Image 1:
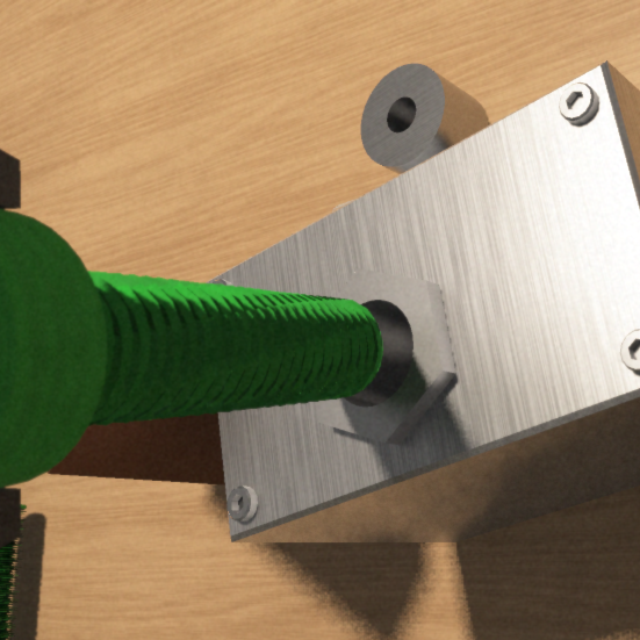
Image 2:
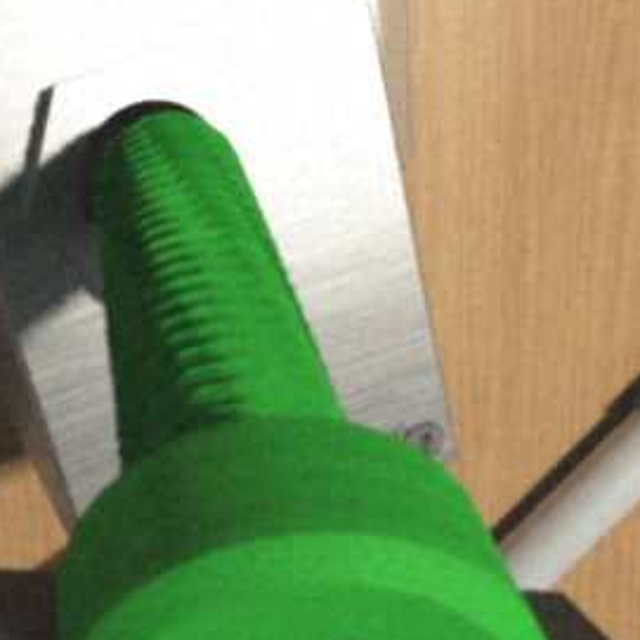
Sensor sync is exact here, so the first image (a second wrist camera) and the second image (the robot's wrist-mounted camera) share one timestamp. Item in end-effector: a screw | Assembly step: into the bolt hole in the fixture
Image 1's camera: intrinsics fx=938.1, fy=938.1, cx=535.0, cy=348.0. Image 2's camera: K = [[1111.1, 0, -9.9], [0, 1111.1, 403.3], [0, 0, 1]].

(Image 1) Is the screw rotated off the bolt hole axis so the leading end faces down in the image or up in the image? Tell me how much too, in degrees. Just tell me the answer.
up, 7°

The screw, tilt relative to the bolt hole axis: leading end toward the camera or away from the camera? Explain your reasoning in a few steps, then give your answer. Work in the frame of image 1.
If it were straight, the screw would be seen about 45° from end-on
It's seen about 28° from end-on
Its back end leans 45 - 28 = 17° toward the camera, so its leading end points away from the camera
Answer: away

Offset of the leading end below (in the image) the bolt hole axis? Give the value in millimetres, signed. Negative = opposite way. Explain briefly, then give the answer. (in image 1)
Leading end at (339, 348), bolt hole at (370, 352)
Gap along the axis ≈ 6.8 mm
Pushed straight in, it lands at (368, 355)
Its miss has a component of 3.3 px down in the image
Scale that way ≈ 6.23 px/mm
Offset = 3.3 / 6.23 = 0.5 mm
Answer: 0.5

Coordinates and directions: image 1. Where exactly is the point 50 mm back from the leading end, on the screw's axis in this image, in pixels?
(104, 348)

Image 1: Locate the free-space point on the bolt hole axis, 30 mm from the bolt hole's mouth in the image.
(220, 315)

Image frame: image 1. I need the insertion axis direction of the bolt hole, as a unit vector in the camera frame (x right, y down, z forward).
[0.53, 0.17, 0.83]

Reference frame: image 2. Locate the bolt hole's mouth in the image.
(153, 178)

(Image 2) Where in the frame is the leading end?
(166, 181)

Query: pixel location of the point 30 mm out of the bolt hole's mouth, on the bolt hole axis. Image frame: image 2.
(248, 215)

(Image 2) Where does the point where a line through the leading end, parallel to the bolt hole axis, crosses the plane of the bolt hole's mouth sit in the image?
(149, 174)

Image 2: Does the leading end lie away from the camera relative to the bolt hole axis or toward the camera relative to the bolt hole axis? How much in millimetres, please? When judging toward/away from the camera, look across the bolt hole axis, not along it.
toward, 0.6 mm

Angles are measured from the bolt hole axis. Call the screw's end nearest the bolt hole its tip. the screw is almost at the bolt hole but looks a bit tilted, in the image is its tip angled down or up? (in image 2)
its tip is angled up.
